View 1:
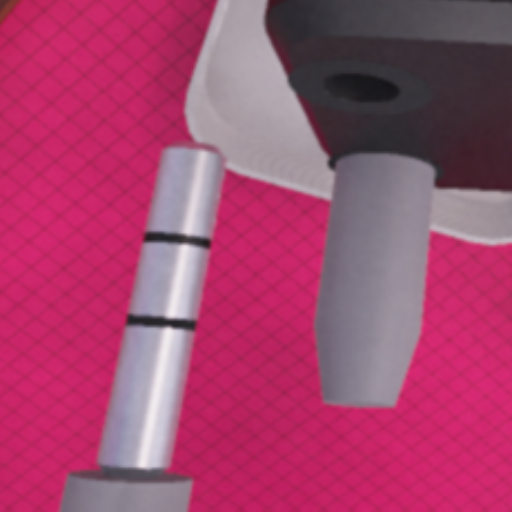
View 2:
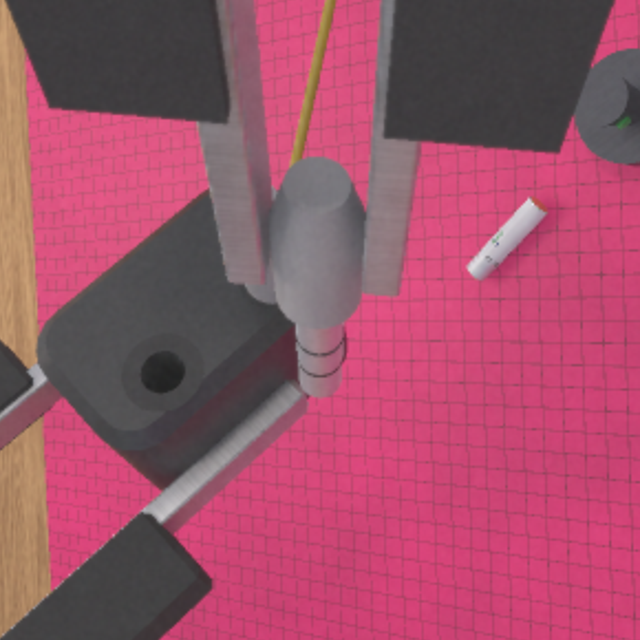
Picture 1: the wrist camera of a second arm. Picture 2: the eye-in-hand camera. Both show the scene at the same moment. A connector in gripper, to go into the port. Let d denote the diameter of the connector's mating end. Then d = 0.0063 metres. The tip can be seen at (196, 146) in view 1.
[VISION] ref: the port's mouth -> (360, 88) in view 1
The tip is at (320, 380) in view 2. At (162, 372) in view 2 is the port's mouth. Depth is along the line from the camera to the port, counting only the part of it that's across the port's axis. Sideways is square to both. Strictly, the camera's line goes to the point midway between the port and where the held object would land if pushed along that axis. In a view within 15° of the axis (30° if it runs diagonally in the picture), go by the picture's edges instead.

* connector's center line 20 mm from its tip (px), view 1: (154, 356)
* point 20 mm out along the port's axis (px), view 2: (126, 323)
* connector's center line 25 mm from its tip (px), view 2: (319, 307)
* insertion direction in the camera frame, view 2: [0.03, 0.40, 0.91]
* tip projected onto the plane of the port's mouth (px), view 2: (321, 382)
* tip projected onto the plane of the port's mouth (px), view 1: (198, 137)
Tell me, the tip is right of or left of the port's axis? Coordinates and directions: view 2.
right
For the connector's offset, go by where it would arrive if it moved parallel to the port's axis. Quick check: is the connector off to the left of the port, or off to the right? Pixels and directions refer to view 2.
It's off to the right.
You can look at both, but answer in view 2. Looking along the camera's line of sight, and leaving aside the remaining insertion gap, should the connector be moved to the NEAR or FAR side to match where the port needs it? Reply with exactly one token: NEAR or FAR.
FAR
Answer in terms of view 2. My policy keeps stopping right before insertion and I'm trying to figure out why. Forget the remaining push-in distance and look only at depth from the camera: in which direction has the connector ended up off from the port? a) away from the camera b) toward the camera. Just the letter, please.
b
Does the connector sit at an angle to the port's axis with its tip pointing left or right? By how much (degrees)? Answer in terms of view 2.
6° left
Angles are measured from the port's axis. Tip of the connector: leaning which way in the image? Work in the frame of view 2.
Left
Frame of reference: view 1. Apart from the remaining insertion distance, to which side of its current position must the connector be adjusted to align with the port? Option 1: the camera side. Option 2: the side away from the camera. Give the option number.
1
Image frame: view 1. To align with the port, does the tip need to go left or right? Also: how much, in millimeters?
13.9 mm right
